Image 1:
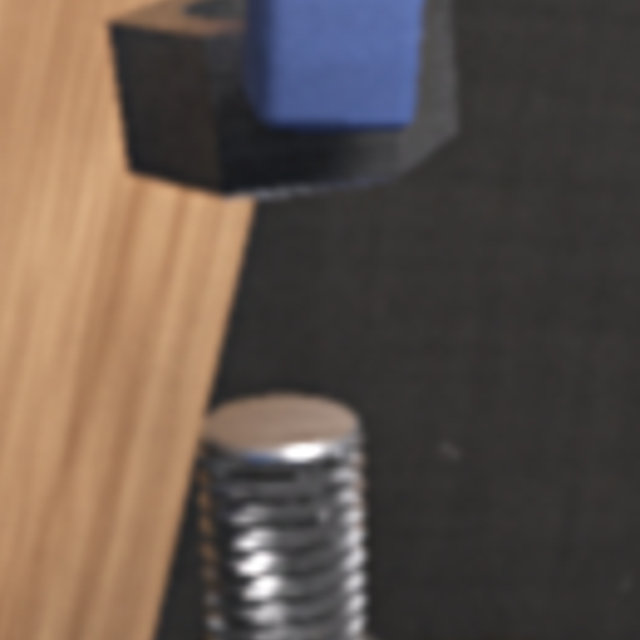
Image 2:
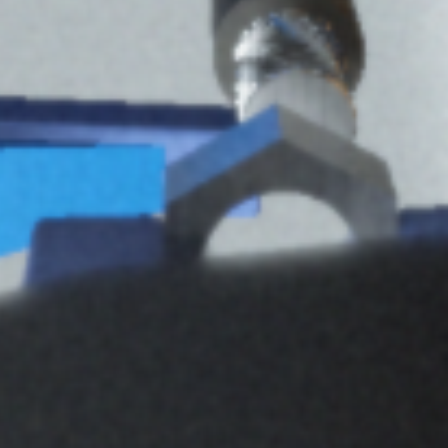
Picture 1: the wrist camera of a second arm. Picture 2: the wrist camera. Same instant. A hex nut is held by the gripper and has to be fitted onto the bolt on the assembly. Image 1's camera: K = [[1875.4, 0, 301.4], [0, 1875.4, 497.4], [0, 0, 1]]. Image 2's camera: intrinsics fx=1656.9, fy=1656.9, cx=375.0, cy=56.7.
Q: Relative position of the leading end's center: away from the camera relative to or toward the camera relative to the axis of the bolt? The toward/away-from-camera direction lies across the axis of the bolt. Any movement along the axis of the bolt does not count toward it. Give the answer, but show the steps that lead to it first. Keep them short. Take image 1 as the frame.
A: Image 1: leading end at (293, 157), bolt at (279, 422)
Image 2: leading end at (277, 221), bolt at (299, 125)
Let g be the gap along the axis, d the offset away from image 1's camera, and s the offset to the right in image 1
s ≈ 1.1 mm
In image 1 it looks 14.6 mm out along the axis: 0.94 g + 0.35 d = 14.6
In image 2 it looks -2.6 mm across the axis (right is positive): 0.97 d - 0.24 s = -2.6
Solving: g = 16.4 mm, d = -2.4 mm
=> Toward
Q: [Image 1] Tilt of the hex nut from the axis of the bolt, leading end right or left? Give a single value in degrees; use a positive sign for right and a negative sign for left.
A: 4
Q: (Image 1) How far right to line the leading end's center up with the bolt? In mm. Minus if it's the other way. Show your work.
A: Leading end at (293, 157), bolt at (279, 422)
Gap along the axis ≈ 16.5 mm
Pushed straight on, it lands at (299, 436)
Its miss has a component of 19.3 px right
Scale that way ≈ 16.9 px/mm
Offset = 19.3 / 16.9 = 1.1 mm
=> -1.1
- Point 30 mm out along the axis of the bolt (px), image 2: (323, 296)
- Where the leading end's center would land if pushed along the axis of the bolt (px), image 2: (269, 135)
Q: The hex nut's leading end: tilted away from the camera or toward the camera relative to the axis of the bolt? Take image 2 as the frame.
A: Away
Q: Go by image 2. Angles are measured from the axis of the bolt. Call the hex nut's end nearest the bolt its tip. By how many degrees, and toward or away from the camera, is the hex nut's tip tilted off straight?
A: 4 degrees, away from the camera.
